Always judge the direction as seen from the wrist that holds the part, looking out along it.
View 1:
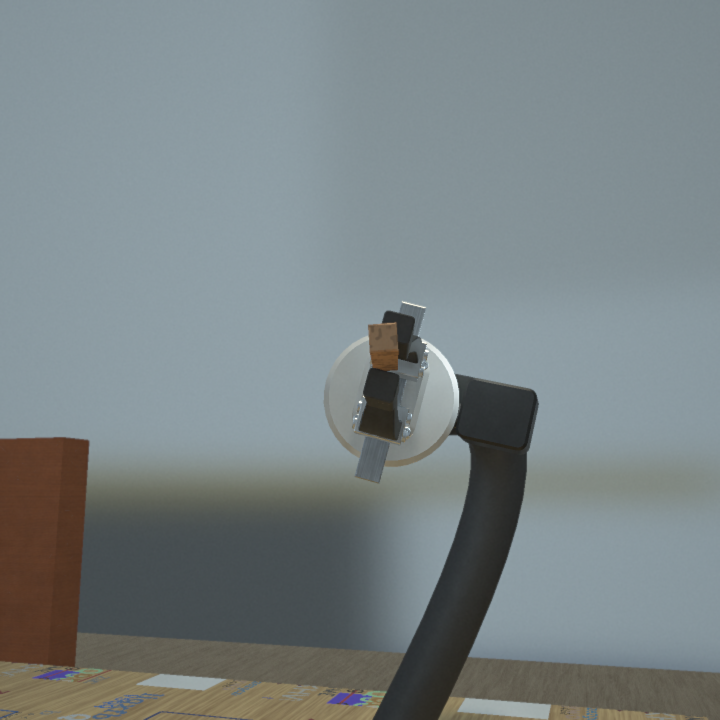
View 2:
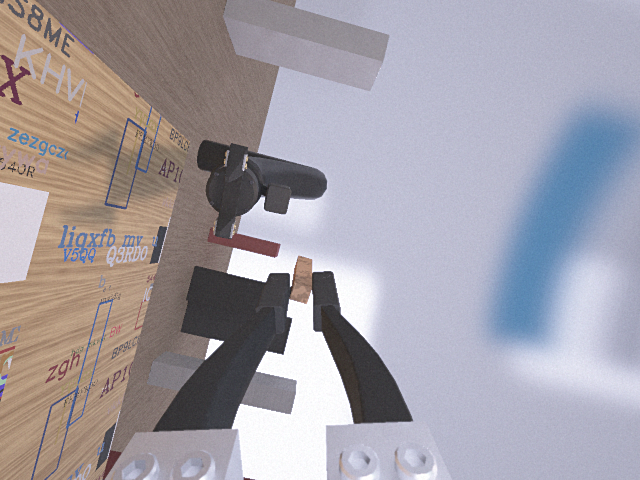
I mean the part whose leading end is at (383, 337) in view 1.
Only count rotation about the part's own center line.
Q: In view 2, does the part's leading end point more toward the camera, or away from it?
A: away

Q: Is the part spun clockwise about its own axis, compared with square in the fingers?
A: yes
